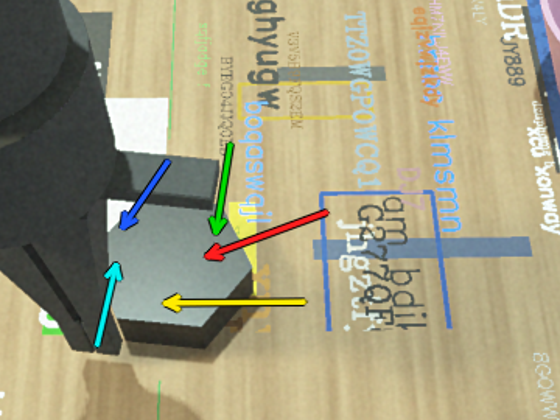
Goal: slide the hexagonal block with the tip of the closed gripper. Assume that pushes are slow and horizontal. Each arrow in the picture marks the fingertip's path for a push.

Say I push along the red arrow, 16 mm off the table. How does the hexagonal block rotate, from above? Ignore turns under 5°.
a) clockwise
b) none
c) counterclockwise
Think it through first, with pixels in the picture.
The push goes from [326, 212] to [207, 256].
In the picture, it goes mostly left.
The center of mass is at [173, 272]. Projected to the push's height, it's at [172, 267].
The push's line passes through the center of mass.
Pushing left, through the center of mass, slides it with almost no turn.
Answer: b
